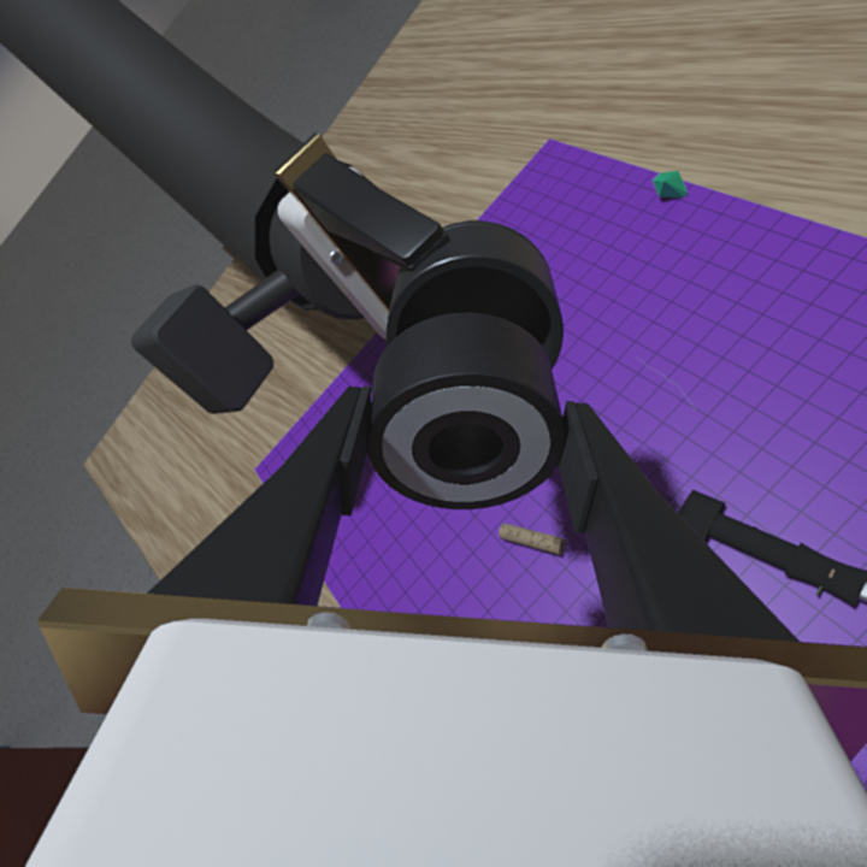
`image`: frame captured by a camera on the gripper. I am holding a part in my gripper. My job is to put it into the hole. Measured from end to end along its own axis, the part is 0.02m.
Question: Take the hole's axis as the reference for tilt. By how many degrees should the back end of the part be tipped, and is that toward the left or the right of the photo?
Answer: 2.6°, toward the left.
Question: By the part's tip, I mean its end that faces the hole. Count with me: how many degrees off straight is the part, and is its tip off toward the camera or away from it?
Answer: 5.7 degrees, toward the camera.
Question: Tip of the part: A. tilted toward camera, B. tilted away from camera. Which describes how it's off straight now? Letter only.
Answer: A
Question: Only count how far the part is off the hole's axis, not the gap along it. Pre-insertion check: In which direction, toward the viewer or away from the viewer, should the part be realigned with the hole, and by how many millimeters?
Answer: Away from the viewer, 2 mm
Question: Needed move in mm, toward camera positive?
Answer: -2 mm
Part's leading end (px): (462, 388)
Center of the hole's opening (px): (473, 340)
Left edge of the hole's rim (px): (396, 341)
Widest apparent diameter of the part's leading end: 179 px
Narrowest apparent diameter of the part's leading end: 135 px
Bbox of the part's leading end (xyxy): [373, 312, 551, 449]
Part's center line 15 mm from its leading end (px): (465, 433)
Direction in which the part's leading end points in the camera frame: [0.00, -0.71, 0.70]
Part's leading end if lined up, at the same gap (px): (474, 395)
